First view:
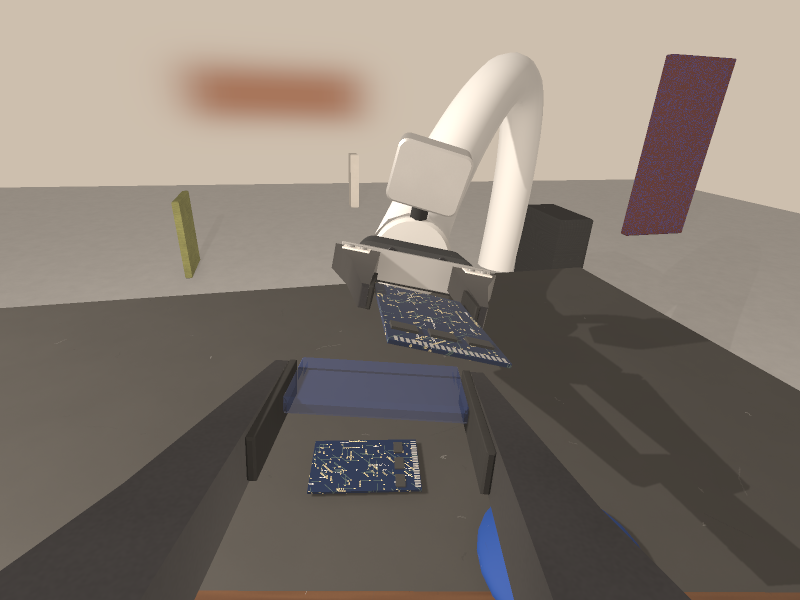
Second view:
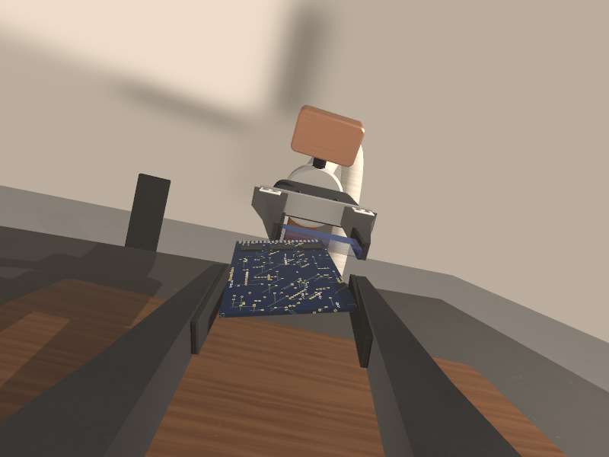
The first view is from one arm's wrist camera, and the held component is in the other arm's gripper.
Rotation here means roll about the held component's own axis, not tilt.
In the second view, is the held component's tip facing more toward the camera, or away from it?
Away
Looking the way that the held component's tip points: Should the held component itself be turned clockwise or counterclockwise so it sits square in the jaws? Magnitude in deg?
3.8° clockwise
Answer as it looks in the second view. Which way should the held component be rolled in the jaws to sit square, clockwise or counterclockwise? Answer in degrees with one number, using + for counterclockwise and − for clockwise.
-3.8
